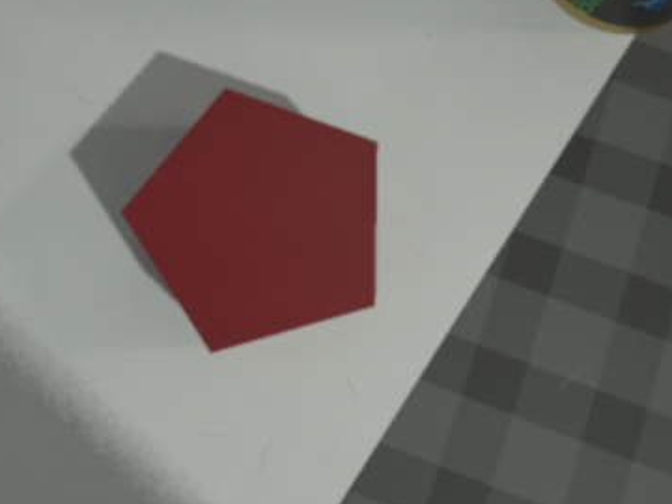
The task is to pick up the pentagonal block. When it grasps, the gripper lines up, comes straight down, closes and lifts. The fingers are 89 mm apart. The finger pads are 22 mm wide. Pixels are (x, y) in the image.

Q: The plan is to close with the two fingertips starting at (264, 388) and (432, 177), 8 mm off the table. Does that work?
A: No.
